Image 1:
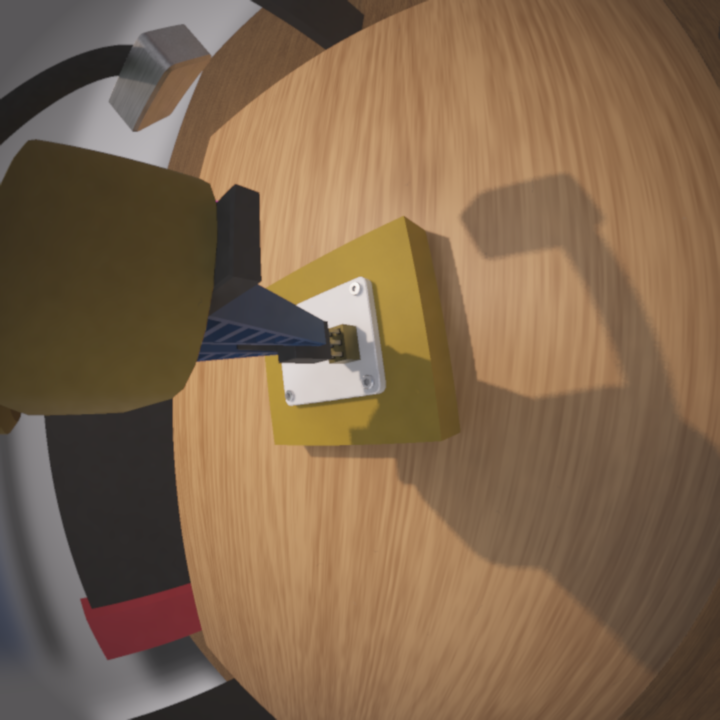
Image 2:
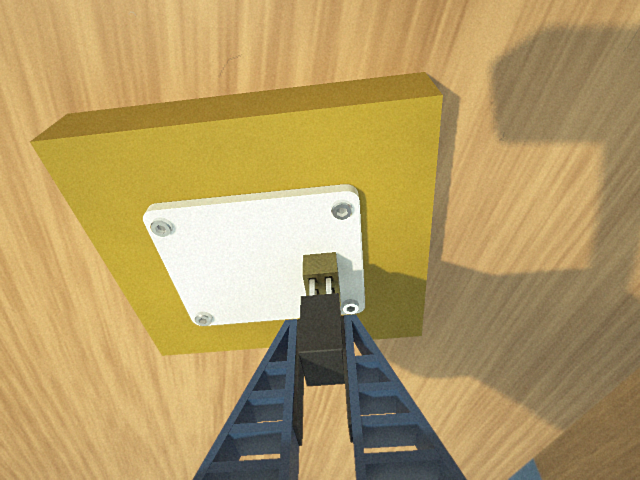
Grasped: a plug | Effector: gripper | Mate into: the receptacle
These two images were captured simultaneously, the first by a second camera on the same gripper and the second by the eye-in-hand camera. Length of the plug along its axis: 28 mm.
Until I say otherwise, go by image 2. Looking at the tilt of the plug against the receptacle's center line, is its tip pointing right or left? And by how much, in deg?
0°
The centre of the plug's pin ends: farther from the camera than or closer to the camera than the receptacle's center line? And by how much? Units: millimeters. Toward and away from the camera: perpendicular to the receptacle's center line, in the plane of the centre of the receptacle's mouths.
0.0 mm
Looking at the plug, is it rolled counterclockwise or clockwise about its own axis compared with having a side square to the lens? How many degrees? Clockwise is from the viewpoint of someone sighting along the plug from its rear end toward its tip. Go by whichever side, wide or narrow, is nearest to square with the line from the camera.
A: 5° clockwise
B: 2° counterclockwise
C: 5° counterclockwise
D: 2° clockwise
C
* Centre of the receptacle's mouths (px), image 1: (335, 344)
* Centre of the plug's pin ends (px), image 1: (335, 344)
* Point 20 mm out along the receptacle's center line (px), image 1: (301, 341)
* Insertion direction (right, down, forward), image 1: [0.63, 0.02, 0.78]
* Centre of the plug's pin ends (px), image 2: (322, 291)
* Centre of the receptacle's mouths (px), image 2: (322, 291)
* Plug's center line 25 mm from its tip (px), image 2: (323, 358)
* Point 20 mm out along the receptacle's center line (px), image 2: (323, 343)
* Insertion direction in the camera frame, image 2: [-0.01, -0.63, 0.78]
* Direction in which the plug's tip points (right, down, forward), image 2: [-0.01, -0.62, 0.78]
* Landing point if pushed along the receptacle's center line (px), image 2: (322, 291)
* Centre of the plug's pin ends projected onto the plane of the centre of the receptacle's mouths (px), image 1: (335, 344)
